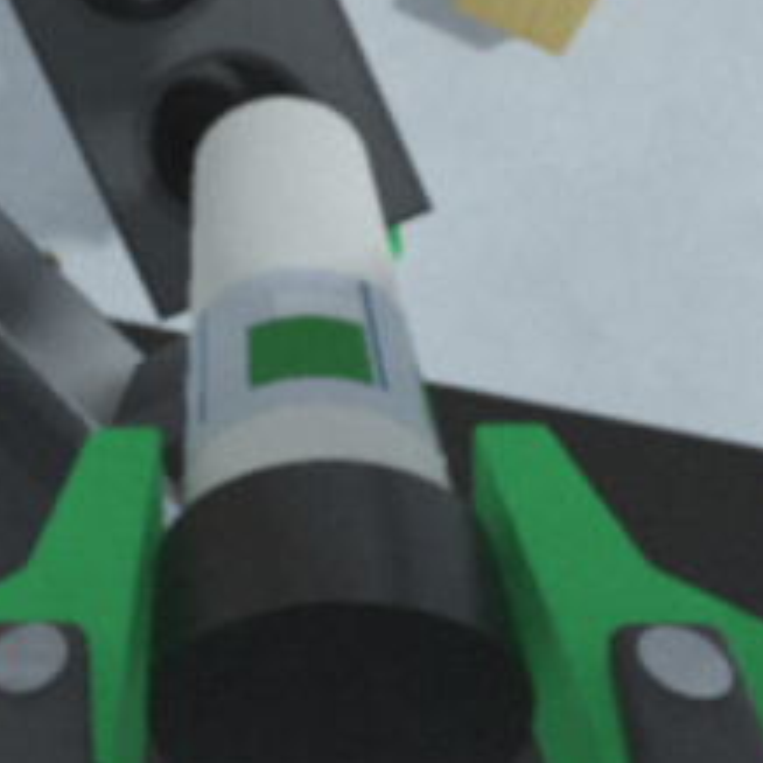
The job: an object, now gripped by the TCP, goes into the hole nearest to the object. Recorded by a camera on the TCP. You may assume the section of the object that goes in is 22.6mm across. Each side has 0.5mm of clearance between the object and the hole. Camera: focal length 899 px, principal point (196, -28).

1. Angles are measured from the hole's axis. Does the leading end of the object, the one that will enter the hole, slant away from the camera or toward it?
toward

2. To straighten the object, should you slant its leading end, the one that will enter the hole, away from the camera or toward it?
away

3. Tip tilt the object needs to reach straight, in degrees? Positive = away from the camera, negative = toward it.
+19°

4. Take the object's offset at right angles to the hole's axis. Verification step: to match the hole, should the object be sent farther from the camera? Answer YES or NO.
NO

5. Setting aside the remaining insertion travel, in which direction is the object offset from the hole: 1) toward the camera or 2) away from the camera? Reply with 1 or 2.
2

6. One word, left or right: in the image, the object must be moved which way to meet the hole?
left
